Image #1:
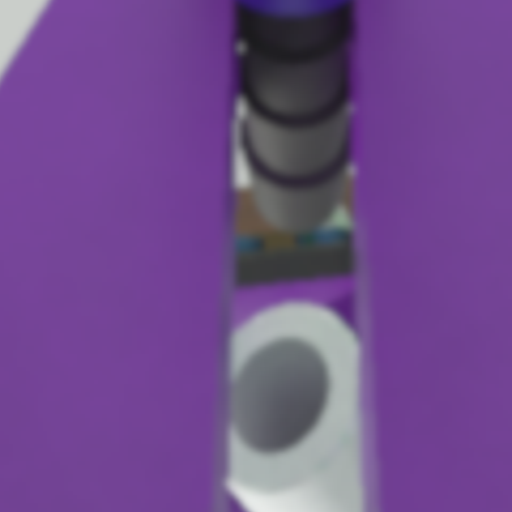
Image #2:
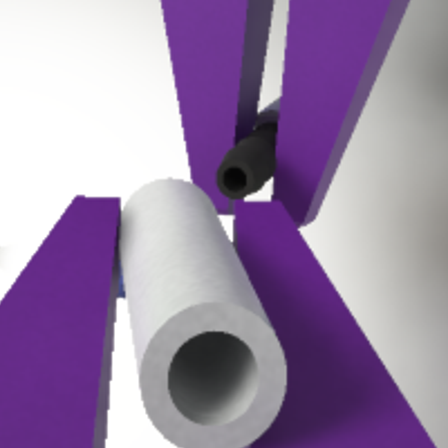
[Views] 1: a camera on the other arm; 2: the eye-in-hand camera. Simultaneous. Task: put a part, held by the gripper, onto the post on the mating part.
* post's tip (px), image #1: [298, 188]
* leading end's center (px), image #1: [279, 394]
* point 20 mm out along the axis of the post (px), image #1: [302, 367]
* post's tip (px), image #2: [234, 179]
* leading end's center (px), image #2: [167, 228]
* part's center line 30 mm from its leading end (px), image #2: [199, 332]
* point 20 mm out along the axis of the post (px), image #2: [191, 219]
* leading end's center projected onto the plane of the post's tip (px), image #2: [223, 179]
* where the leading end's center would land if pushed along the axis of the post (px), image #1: [271, 184]

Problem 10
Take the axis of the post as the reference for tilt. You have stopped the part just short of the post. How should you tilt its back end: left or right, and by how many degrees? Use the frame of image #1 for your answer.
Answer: Left, 22°

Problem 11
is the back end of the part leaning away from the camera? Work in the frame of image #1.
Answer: no

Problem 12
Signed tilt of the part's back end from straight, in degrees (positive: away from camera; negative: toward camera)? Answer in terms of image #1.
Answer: -2°
